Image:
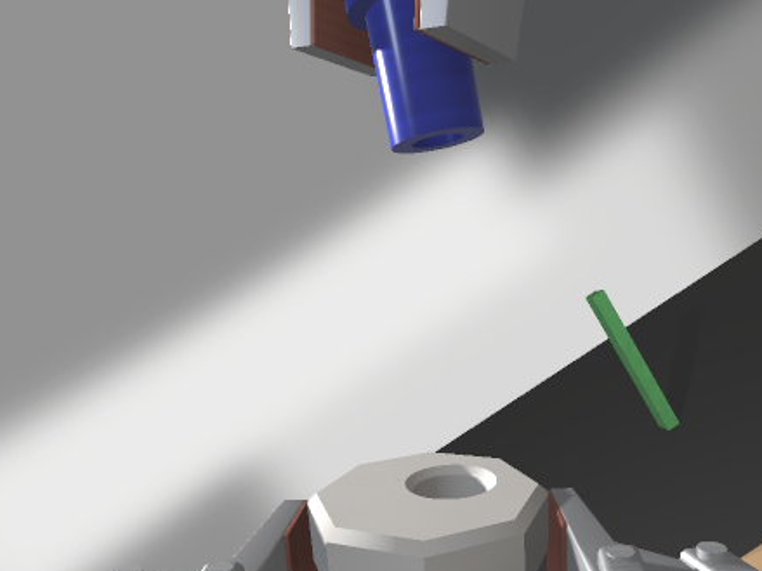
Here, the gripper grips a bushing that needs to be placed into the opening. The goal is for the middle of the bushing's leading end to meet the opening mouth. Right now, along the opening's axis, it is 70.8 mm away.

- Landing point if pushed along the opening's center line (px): [453, 500]
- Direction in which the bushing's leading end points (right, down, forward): [0.19, 0.95, 0.24]
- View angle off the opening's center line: 68.1°
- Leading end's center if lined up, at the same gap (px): [435, 150]

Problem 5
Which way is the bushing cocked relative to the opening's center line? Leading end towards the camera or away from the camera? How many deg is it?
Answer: Towards, 2.0°
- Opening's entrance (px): [450, 480]
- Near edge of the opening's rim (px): [451, 495]

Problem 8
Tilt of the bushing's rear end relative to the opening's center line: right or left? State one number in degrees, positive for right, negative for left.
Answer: -8.3

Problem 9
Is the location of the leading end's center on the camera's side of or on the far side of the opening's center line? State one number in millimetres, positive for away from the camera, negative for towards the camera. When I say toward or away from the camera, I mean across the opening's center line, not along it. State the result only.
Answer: -11.5
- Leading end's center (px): [437, 141]
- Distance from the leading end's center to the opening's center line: 11.5 mm
